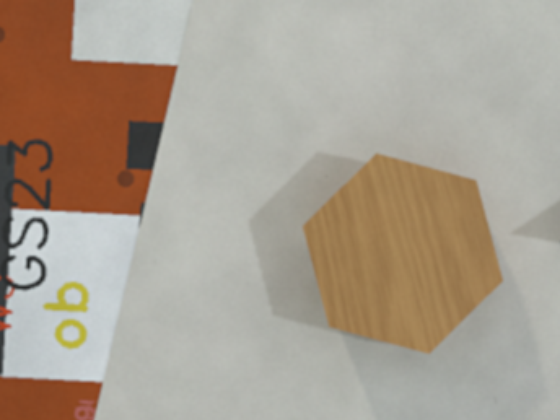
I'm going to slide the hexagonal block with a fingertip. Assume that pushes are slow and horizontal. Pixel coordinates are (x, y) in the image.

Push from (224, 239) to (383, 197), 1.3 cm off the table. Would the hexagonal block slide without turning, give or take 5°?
No.
